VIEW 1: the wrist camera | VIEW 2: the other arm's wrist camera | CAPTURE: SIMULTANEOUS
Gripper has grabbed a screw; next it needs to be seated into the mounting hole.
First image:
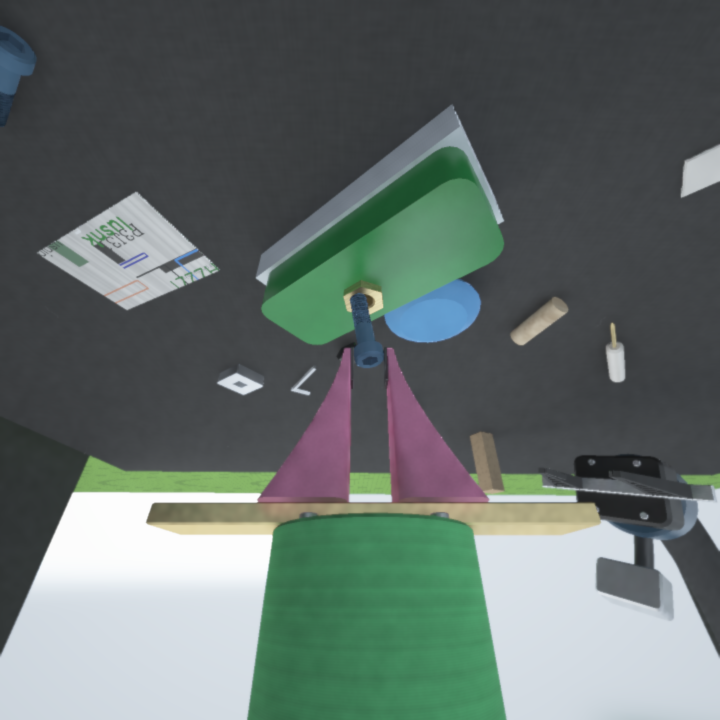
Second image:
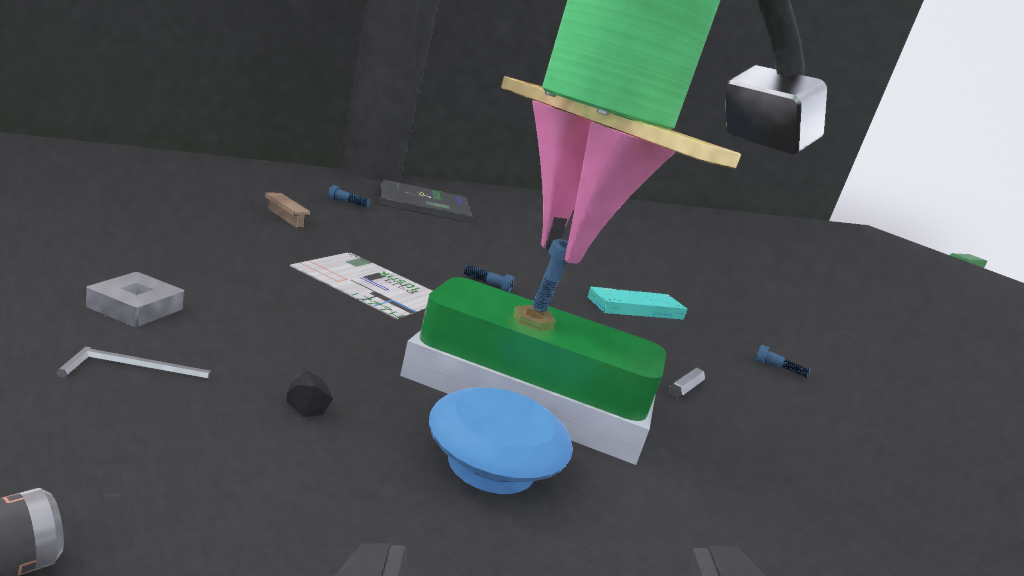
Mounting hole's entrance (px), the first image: (363, 302)
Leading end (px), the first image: (357, 298)
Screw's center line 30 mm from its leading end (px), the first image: (368, 351)
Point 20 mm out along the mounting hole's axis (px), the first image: (364, 335)
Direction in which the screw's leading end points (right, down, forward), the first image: [-0.15, -0.83, 0.53]
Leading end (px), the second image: (539, 307)
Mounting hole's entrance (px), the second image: (535, 313)
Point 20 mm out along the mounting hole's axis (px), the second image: (546, 275)
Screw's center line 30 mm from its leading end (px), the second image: (561, 254)
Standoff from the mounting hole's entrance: 1.7 mm
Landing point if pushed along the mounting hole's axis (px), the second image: (538, 310)
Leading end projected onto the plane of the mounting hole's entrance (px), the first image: (357, 296)
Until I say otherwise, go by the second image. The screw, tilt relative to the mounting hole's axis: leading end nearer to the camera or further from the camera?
Further
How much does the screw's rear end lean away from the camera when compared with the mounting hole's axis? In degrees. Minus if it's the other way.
-6.3
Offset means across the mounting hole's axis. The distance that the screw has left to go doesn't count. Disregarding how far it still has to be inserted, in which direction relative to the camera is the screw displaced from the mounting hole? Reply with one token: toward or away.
away
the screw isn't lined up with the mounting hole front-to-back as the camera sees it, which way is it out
back, away from the camera
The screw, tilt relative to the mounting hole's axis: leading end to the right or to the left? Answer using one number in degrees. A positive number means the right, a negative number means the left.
-5.8
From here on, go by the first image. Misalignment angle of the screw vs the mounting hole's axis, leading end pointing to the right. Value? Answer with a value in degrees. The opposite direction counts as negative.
-8.6
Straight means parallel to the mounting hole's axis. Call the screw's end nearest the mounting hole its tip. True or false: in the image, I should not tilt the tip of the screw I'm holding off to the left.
True
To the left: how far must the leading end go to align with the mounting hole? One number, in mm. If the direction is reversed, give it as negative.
-2.8
